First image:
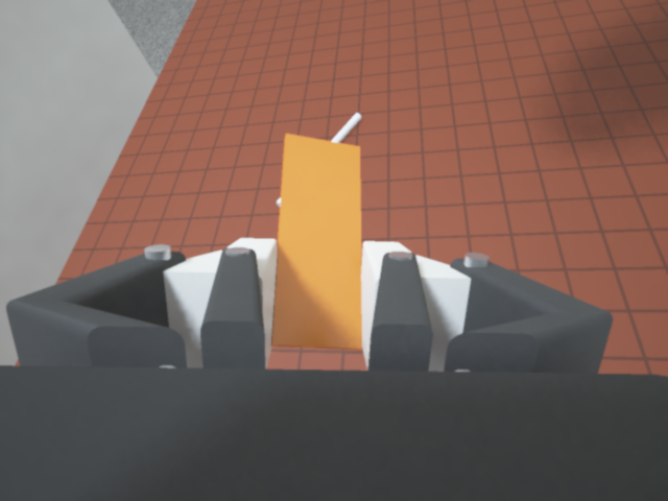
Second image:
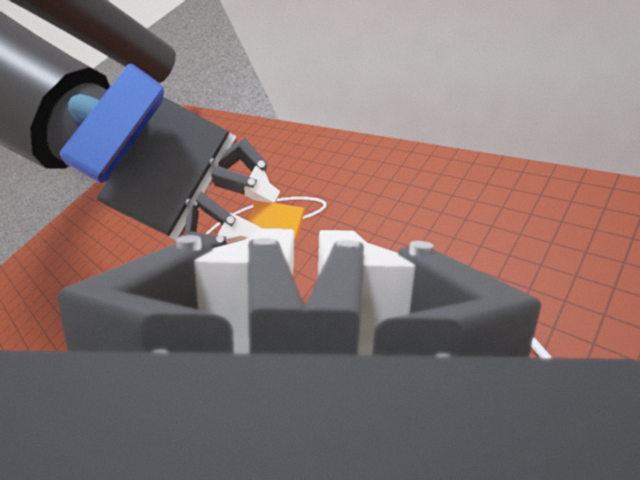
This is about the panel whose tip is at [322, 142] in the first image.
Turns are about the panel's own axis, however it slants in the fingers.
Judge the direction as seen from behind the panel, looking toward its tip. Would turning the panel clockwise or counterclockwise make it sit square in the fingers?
counterclockwise
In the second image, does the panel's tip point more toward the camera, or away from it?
toward
